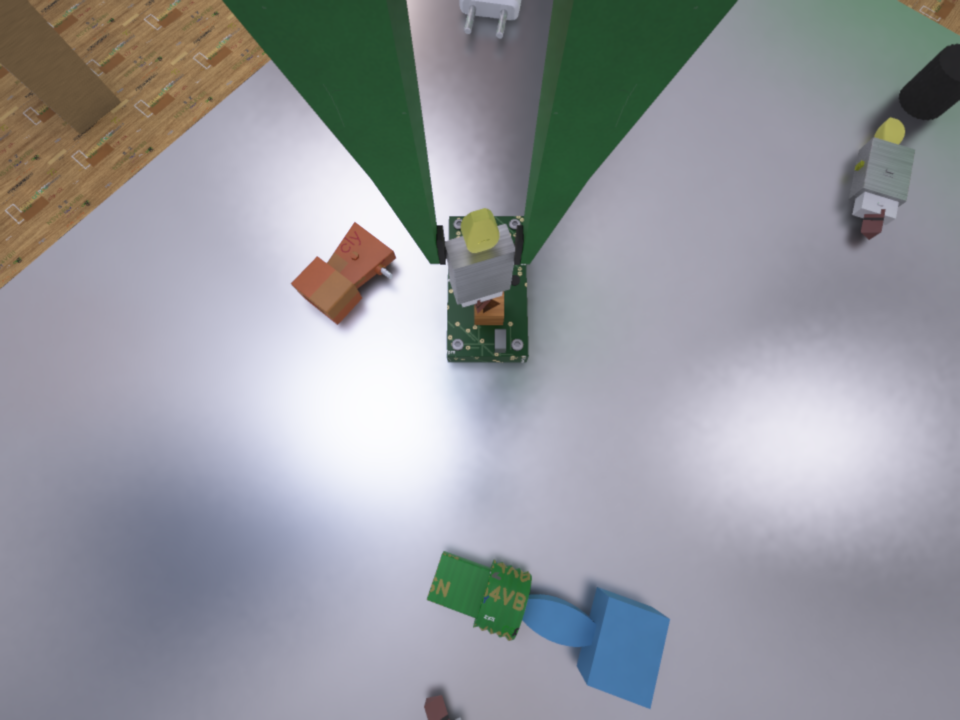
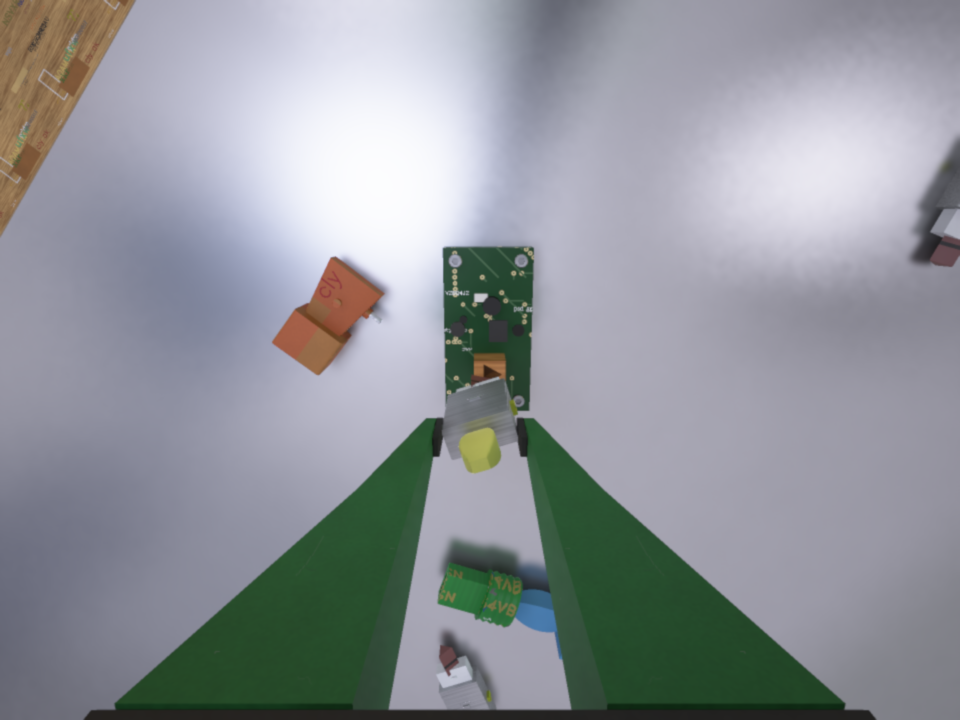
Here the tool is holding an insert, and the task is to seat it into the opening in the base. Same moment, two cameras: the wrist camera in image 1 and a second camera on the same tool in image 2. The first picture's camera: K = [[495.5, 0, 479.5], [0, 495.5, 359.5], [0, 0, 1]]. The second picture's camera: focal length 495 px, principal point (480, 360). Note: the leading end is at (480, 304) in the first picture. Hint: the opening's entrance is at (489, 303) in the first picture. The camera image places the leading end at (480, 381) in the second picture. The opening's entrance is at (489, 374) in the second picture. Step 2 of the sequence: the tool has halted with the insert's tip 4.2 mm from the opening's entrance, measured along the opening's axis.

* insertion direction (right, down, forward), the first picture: [0.00, 0.25, 0.97]
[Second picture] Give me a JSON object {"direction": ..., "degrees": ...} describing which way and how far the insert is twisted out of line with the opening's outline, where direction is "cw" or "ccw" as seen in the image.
{"direction": "ccw", "degrees": 18}
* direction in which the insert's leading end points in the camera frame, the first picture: [0.00, 0.25, 0.97]
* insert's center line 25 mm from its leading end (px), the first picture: (480, 281)
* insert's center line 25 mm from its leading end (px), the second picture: (480, 402)
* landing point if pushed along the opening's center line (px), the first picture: (480, 307)
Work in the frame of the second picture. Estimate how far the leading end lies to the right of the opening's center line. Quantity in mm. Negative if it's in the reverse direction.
-4.3
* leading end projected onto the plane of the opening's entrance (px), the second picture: (480, 378)
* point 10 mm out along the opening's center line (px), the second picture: (490, 381)
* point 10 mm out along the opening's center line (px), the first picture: (489, 295)
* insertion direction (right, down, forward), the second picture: [0.00, -0.27, 0.96]
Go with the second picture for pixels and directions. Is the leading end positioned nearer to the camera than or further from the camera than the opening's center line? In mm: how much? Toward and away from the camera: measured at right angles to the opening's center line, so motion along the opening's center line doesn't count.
1.8 mm further
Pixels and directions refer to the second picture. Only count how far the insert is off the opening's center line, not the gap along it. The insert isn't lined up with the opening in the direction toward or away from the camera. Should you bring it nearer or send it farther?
Nearer
